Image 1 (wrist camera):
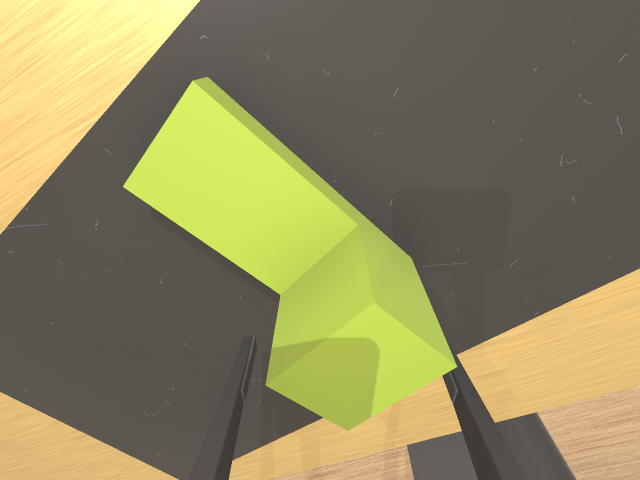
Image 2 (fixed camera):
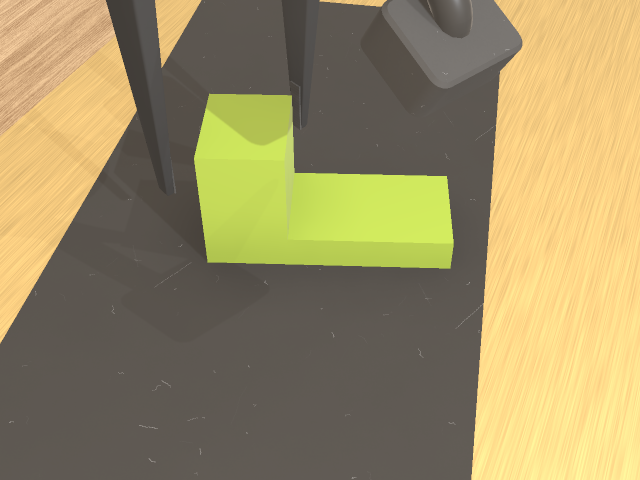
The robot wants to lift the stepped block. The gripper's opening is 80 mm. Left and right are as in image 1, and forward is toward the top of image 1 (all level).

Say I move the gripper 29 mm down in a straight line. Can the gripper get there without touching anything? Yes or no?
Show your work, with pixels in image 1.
Path of the gripper's tip: [344, 341] to [341, 299]
Height above the table: 39 mm to 10 mm
Nothing is in the way.
Answer: Yes
